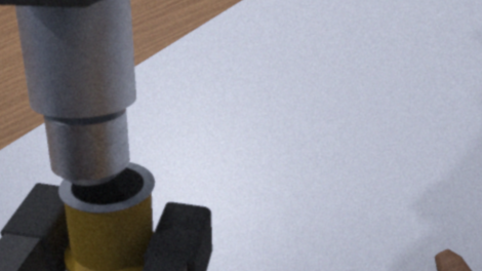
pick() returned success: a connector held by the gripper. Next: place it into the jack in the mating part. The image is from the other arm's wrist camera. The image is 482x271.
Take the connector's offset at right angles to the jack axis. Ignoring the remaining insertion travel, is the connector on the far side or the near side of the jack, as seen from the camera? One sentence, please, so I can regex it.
It is on the near side.
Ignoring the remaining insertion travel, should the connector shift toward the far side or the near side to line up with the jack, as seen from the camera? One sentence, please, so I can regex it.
It should shift toward the far side.
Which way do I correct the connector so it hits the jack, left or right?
right
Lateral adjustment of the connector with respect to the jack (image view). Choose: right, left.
Right
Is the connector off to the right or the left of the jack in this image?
The left
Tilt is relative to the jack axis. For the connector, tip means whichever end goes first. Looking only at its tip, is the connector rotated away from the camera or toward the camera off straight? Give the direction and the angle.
Toward the camera, 5°
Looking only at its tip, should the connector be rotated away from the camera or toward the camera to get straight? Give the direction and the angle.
Away from the camera, 5°
